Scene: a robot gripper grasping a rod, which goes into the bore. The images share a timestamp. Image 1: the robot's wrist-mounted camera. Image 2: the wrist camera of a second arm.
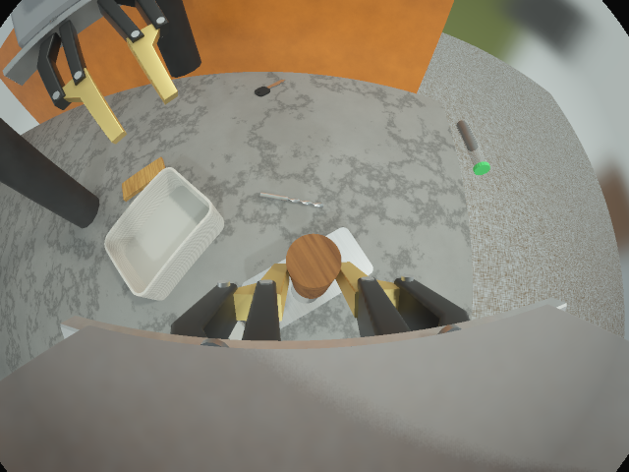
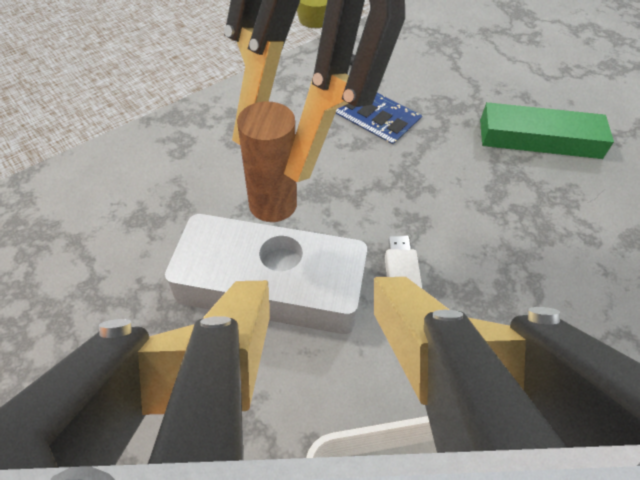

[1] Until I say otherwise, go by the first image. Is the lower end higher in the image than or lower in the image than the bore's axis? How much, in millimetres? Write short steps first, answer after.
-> Lower end at [311, 280], bore at [306, 288]
Gap along the axis ≈ 40.6 mm
Pushed straight in, it lands at [309, 288]
Its miss has a component of 0.2 px toward the top of the picture
Scale that way ≈ 1.2 px/mm
Offset = 0.2 / 1.2 = 0.2 mm
Answer: higher, 0.2 mm

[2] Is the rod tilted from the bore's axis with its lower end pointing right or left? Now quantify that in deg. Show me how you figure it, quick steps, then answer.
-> Lower end at [311, 280]
50 mm back along its center line: [313, 262]
If it were straight, that would be at [313, 262]
The difference has a component of 0.0 px right
At about 2.24 px/mm, that's 0.0 / 2.24 = 0.0 mm
Its top leans asin(0.0 / 50) = 0° that way
Answer: 0°
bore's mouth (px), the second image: [281, 253]
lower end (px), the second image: [273, 203]
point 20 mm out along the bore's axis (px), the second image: [279, 231]
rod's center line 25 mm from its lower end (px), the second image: [270, 168]
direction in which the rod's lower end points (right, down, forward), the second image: [-0.02, 0.59, 0.80]
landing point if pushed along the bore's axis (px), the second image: [276, 250]

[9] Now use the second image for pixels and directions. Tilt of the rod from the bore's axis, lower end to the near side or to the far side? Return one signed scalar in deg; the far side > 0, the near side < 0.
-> 0
